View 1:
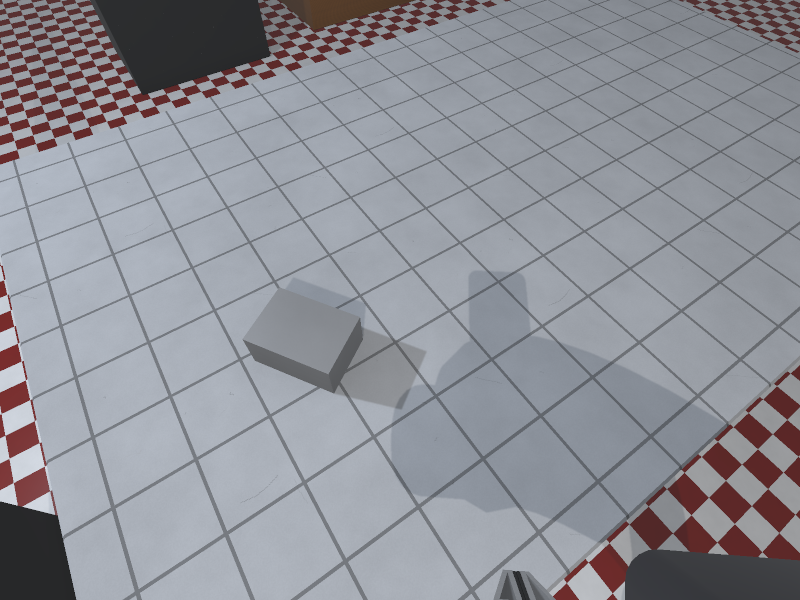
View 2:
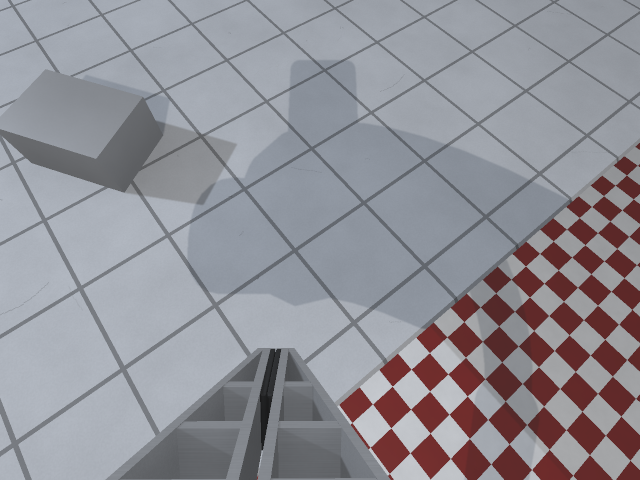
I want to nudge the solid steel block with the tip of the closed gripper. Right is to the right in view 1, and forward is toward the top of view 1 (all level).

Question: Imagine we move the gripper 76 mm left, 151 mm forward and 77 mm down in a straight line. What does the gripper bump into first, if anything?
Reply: The table
